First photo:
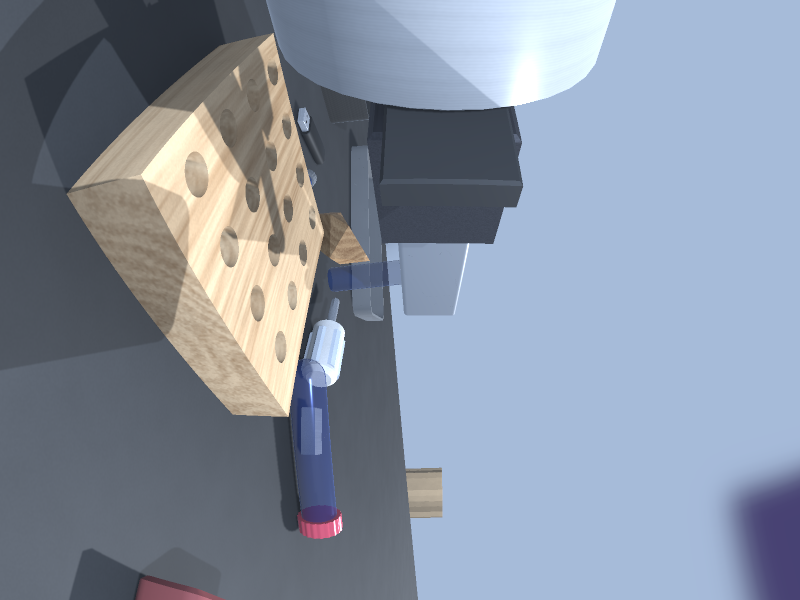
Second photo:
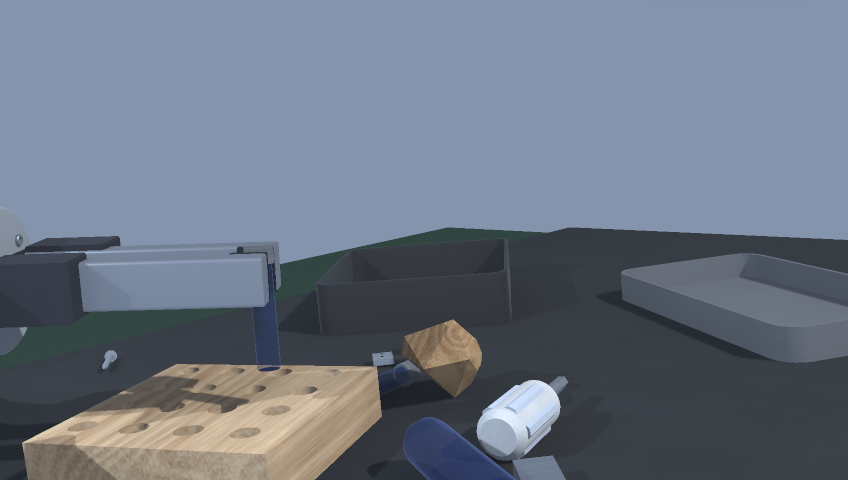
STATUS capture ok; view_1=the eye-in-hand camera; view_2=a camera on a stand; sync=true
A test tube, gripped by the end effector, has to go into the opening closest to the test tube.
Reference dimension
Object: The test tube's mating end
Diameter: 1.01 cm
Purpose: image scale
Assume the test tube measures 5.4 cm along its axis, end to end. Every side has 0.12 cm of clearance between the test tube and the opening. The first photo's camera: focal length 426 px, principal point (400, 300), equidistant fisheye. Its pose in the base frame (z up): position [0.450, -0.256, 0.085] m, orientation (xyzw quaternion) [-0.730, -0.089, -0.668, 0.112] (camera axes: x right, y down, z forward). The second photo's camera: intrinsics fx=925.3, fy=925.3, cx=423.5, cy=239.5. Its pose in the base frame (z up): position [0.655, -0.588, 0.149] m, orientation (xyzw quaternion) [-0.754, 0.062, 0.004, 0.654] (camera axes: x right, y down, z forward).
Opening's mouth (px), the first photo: (292, 295)
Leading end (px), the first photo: (330, 280)
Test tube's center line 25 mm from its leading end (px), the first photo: (389, 273)
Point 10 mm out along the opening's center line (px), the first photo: (314, 294)
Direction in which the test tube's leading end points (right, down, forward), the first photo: [-0.99, 0.10, 0.04]
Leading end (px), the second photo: (269, 369)
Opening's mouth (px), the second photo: (276, 410)
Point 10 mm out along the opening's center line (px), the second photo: (273, 387)
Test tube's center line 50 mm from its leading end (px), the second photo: (258, 253)
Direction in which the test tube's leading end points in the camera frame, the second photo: [0.08, 0.99, 0.08]
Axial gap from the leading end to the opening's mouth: 16.8 mm
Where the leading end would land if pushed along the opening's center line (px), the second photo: (273, 406)
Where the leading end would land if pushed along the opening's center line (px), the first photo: (292, 282)
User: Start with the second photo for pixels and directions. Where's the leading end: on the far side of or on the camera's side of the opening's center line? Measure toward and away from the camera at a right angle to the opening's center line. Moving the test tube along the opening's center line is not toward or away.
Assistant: Far side
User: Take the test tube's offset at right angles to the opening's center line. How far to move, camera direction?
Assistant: 5.6 mm toward the camera.
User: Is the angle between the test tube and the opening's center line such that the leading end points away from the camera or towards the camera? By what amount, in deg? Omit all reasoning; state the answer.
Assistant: Towards, 4°
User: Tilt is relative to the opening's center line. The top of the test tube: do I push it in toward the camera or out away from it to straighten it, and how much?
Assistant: In toward the camera, 4 degrees
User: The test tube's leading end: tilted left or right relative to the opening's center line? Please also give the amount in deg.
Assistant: Left, 1°
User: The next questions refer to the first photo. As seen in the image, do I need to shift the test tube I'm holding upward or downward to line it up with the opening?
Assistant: downward
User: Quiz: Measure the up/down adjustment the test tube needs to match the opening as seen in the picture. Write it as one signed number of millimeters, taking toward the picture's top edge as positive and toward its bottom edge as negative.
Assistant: -5.6 mm
